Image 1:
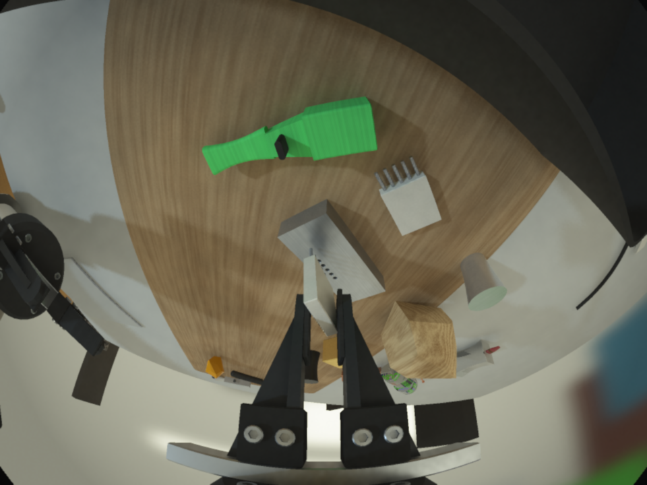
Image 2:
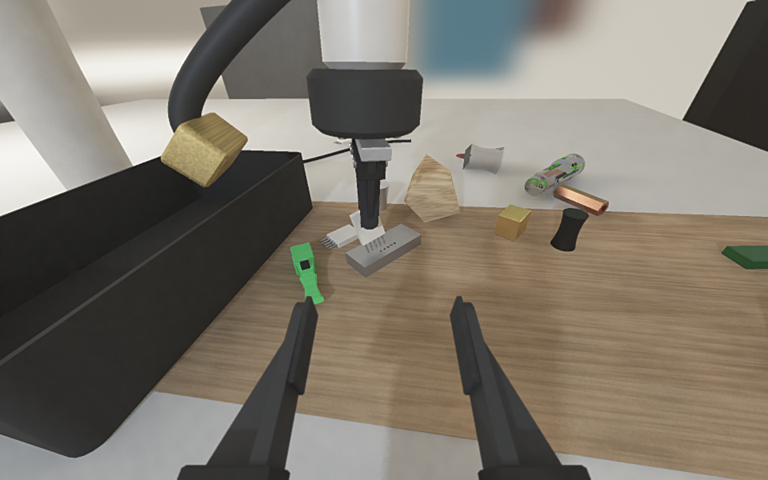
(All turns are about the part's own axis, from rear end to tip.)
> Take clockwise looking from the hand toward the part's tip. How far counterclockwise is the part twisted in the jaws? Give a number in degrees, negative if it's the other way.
23

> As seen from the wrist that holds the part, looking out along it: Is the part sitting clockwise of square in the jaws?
no

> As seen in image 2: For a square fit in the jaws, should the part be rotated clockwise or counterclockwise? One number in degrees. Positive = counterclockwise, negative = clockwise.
-23

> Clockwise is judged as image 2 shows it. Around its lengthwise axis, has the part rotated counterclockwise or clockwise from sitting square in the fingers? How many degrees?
counterclockwise, 23 deg
